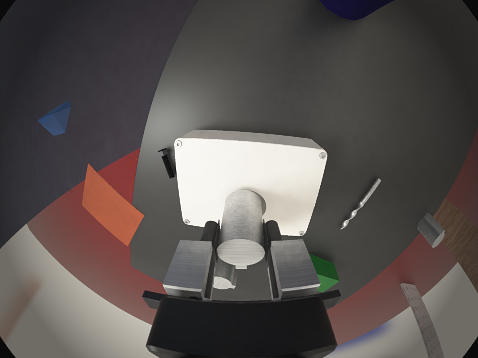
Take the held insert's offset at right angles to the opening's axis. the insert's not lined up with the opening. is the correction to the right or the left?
to the right
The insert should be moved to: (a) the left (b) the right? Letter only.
b
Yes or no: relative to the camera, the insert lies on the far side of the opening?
No
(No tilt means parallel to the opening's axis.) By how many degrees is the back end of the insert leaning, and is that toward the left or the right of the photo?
4°, toward the right.
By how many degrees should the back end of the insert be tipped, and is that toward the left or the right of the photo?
4°, toward the left.
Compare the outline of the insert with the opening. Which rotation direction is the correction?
Clockwise
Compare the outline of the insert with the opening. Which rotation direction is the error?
Counterclockwise
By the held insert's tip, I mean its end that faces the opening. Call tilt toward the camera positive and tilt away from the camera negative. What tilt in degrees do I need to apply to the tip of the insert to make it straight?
-6°
